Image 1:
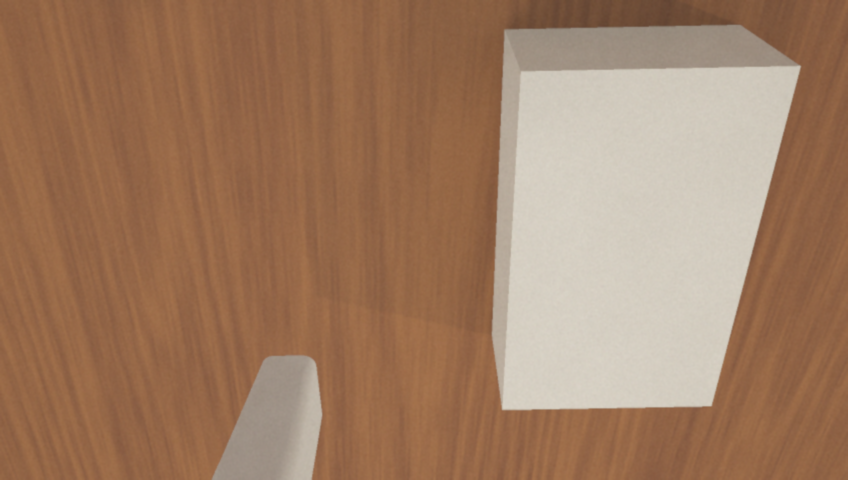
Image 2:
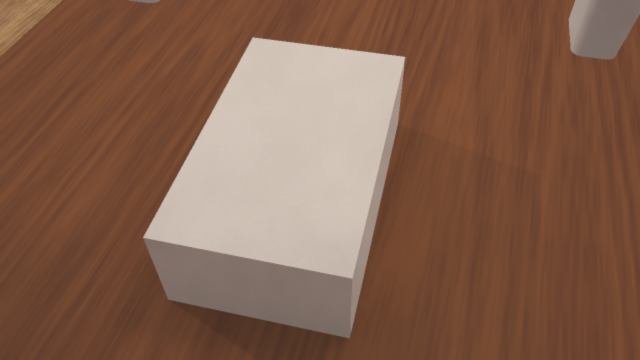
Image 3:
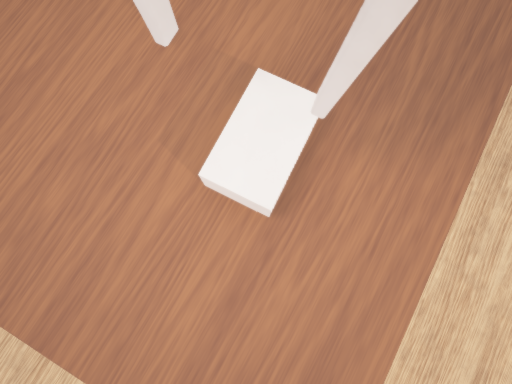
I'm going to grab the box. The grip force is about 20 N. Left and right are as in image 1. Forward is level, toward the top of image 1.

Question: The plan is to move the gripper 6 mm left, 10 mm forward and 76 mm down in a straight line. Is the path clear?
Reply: No.
